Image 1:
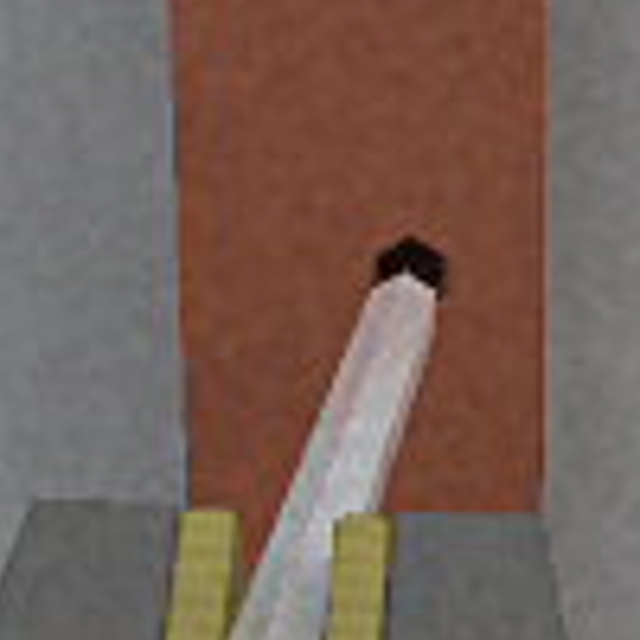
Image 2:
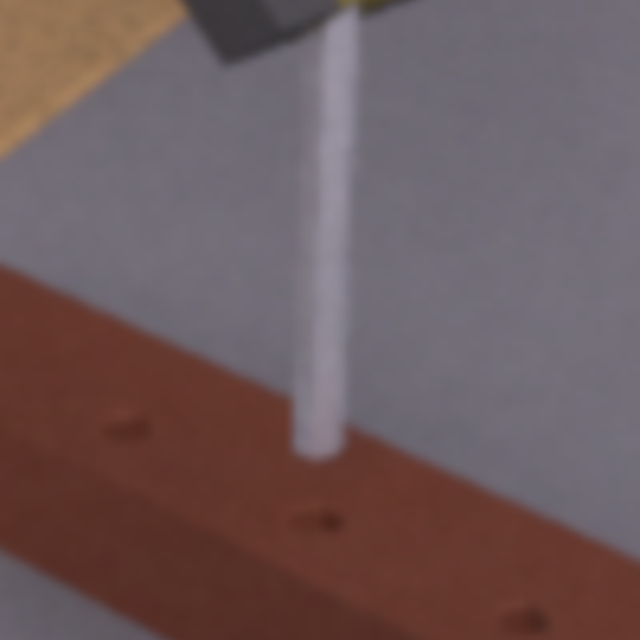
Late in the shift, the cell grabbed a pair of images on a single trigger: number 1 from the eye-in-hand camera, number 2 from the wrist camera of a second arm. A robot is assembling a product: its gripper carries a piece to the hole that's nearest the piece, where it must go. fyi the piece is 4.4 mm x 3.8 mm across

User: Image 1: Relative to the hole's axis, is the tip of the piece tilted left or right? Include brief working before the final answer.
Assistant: Tip at (404, 306)
30 mm back along its center line: (330, 511)
If it were straight, that would be at (358, 510)
The difference has a component of 27.2 px left
At about 20.97 px/mm, that's 27.2 / 20.97 = 1.3 mm
Its tail end leans asin(1.3 / 30) = 2° that way, so its tip points right
So: Right

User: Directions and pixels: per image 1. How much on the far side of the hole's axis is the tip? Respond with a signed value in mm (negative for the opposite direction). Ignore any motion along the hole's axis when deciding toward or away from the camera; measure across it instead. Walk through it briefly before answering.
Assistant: Image 1: tip at (404, 306), hole at (409, 278)
Image 2: tip at (317, 449), hole at (314, 517)
Let g be the gap along the axis, d the offset away from image 1's camera, and s the offset to the right in image 1
s ≈ 0.1 mm
In image 1 it looks 1.7 mm out along the axis: 0.32 g + 0.95 d = 1.7
In image 2 it looks 5.9 mm out along the axis: 0.88 g + 0.41 d - 0.25 s = 5.9
Solving: g = 7.0 mm, d = -0.6 mm
So: -0.6
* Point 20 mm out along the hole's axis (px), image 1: (383, 393)
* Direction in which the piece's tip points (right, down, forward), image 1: [0.10, -0.31, 0.95]
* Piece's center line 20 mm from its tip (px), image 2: (325, 232)
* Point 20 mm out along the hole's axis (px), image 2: (315, 309)
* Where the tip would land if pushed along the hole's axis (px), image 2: (317, 520)
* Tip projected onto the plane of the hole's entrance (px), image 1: (412, 270)

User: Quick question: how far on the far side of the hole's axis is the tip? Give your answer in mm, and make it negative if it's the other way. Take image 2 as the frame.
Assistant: -0.5

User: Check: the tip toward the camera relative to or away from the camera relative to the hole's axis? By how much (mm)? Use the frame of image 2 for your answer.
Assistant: 0.5 mm toward
